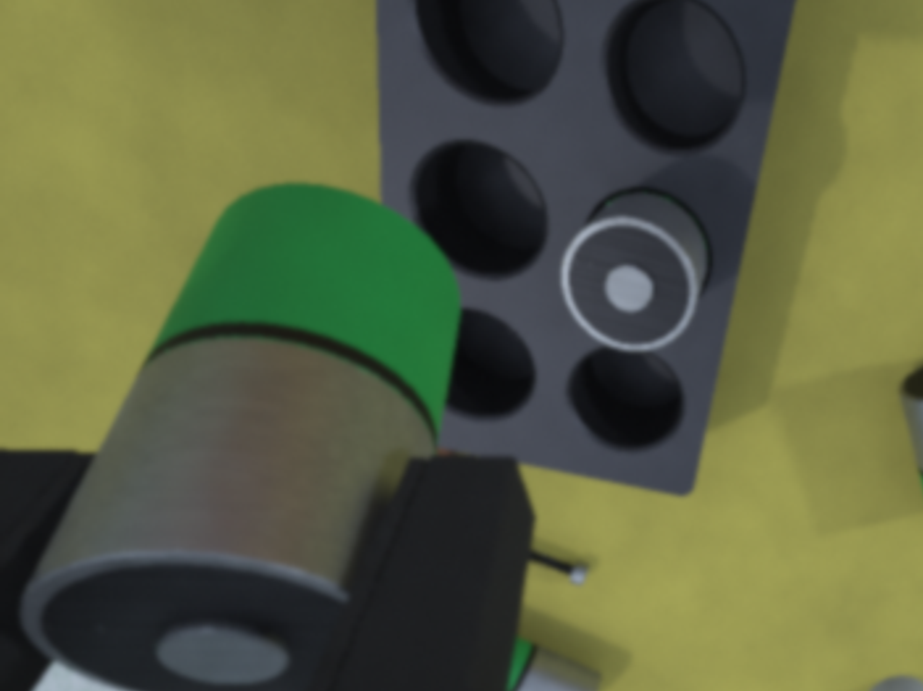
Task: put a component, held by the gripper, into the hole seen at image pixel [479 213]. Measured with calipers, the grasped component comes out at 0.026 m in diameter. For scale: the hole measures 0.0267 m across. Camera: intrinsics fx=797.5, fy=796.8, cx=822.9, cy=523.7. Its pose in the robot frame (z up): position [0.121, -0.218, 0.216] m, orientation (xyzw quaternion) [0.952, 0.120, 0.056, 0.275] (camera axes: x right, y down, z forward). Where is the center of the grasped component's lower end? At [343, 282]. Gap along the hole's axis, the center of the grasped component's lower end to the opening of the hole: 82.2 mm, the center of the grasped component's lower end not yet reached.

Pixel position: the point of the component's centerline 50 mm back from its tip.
[226, 646]
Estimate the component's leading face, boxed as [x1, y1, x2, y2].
[212, 181, 460, 364]
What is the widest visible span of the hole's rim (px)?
144 px
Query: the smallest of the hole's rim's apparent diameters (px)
116 px
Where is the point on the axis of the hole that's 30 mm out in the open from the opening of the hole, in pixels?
[426, 247]
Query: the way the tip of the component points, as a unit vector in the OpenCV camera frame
[-0.16, -0.79, 0.59]
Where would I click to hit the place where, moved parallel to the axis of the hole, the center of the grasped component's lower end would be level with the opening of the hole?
[527, 170]
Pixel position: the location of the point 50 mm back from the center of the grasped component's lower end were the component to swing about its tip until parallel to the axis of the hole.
[1, 490]
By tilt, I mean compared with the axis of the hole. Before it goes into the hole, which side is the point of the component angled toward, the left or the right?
It's angled toward the left.
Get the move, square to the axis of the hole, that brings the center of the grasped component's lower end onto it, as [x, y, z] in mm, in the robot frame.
[-9.2, -11.0, 0.0]
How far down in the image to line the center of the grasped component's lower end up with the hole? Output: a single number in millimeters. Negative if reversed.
8.3
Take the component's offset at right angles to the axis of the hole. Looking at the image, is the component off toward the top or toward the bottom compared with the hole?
It's off toward the top of the image.
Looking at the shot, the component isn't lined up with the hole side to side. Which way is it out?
Right
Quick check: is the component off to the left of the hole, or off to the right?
It's off to the right.
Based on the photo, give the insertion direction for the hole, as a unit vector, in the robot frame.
[0.00, 0.00, -1.00]
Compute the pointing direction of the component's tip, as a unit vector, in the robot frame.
[-0.21, 0.30, -0.93]
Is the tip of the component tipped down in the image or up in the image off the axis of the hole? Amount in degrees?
up, 20°
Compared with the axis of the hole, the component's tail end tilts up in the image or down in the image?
down
